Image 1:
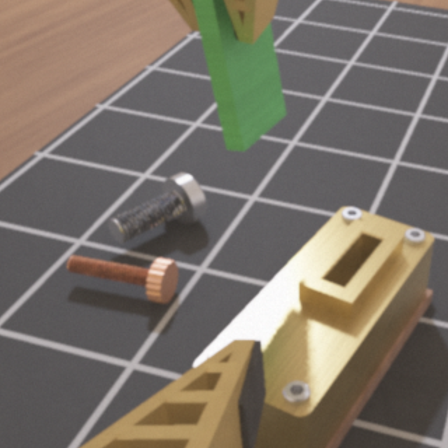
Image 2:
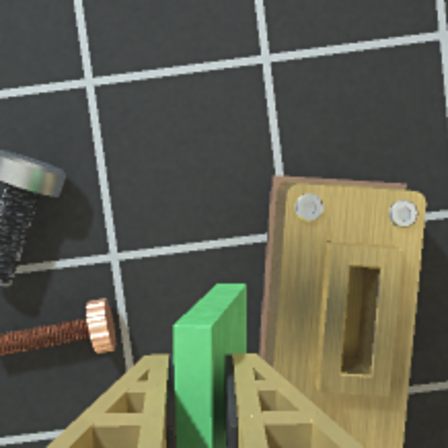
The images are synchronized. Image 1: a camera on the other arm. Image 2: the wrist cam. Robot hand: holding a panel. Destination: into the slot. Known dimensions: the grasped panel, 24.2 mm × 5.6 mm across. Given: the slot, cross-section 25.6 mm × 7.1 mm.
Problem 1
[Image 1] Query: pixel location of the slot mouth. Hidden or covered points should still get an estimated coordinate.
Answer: (353, 257)

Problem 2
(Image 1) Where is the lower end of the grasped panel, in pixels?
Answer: (257, 131)

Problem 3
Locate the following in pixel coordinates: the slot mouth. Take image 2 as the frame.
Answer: (360, 321)

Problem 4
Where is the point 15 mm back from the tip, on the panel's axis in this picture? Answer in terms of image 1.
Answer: (247, 80)

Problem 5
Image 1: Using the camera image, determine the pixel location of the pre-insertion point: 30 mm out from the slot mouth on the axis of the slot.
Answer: (359, 169)

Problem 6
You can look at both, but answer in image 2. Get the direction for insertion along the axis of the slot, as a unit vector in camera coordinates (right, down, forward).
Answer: [0.00, -0.11, 0.99]

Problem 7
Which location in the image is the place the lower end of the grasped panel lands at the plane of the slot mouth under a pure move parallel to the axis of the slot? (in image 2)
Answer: (226, 313)

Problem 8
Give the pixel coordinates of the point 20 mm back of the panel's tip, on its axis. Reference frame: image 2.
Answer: (216, 370)

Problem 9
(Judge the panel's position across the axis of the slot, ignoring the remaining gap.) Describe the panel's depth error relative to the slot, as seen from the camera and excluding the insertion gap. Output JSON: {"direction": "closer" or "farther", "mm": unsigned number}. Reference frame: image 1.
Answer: {"direction": "farther", "mm": 15.5}

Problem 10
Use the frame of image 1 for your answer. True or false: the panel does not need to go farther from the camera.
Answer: True

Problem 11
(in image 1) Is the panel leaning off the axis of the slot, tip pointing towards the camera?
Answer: Yes

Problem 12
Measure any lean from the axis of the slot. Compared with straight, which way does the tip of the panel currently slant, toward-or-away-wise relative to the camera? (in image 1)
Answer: Toward the camera

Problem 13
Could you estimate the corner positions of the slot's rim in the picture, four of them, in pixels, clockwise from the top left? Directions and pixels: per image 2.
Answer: (350, 266), (380, 268), (371, 375), (341, 373)

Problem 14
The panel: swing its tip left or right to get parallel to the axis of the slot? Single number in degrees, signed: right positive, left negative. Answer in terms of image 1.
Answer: -9

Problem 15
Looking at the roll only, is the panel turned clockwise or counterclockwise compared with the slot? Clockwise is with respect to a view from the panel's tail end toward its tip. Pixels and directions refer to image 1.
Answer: Counterclockwise

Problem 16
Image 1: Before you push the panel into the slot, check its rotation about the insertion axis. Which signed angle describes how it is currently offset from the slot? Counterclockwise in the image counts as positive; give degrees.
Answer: +4°

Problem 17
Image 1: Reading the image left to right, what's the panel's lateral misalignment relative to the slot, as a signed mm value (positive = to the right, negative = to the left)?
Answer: -27.7 mm

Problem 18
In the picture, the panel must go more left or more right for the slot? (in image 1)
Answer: More right

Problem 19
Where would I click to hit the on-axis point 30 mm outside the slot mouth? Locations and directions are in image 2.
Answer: (391, 352)

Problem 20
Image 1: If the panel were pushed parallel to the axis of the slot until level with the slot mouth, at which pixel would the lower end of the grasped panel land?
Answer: (261, 224)

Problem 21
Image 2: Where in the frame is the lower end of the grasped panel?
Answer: (232, 344)

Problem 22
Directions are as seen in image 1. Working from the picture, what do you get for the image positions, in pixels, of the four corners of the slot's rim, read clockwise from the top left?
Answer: (362, 231), (383, 238), (344, 286), (321, 278)

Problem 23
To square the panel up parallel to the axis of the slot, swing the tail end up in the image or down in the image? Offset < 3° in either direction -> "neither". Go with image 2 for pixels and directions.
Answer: neither
